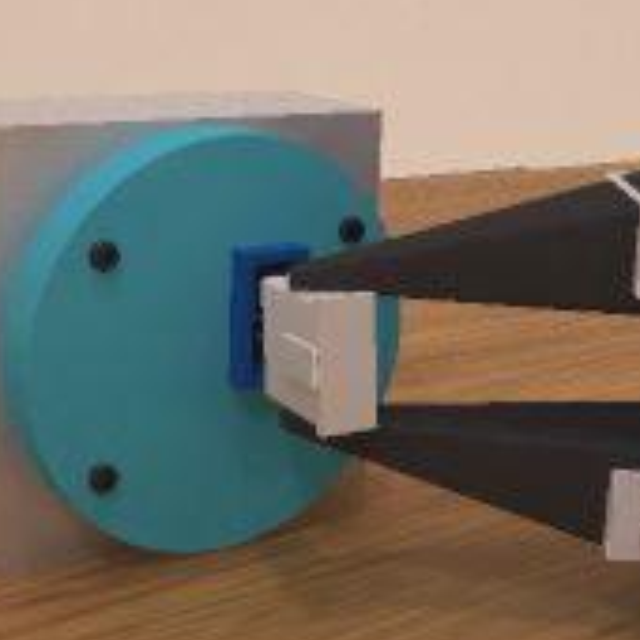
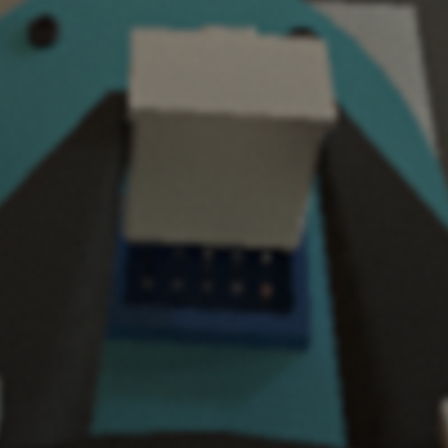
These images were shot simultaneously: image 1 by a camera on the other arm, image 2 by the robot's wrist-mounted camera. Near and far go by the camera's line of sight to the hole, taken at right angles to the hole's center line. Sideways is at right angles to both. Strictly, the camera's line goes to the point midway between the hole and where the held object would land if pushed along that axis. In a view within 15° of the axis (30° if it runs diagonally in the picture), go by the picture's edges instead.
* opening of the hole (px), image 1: (276, 319)
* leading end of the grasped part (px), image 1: (288, 334)
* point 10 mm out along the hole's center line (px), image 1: (302, 331)
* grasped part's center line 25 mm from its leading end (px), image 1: (343, 362)
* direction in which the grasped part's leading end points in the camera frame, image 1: [-0.45, -0.15, 0.88]
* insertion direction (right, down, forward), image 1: [-0.58, -0.21, 0.78]
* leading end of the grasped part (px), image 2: (210, 204)
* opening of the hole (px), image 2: (208, 264)
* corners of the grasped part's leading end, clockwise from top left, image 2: (125, 161), (291, 171), (299, 249), (122, 239)
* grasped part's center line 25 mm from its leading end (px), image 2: (229, 83)
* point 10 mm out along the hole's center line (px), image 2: (209, 233)
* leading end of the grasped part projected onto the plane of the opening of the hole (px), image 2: (208, 237)
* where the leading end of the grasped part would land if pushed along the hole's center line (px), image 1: (261, 321)

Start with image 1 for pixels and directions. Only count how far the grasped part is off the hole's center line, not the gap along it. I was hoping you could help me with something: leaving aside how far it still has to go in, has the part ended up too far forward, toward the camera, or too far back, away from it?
forward

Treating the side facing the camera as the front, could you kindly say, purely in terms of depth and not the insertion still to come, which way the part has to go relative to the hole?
Toward the back

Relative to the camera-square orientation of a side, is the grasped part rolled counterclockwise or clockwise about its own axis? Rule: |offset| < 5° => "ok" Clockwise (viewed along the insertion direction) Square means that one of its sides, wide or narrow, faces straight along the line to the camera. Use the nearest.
counterclockwise

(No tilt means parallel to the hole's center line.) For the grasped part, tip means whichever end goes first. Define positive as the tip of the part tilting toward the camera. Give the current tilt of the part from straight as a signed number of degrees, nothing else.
-10

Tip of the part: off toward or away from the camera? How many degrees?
Away, 10°

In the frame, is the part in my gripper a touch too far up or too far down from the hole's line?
down

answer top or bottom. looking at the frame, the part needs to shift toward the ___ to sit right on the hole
top

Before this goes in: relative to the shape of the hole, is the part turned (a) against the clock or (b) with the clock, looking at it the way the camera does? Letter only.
a

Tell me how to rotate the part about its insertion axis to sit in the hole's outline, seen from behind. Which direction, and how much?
Clockwise, 2 degrees

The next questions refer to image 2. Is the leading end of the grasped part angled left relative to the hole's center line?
yes

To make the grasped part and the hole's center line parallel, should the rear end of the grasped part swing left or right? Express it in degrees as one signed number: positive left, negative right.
4
